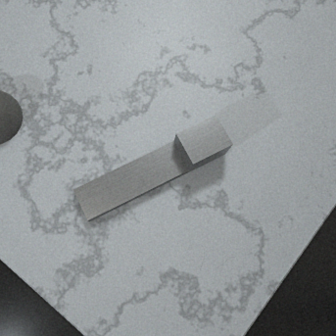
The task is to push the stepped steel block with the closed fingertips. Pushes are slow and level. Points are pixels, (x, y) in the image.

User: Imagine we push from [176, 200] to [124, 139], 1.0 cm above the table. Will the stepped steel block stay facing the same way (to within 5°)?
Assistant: No
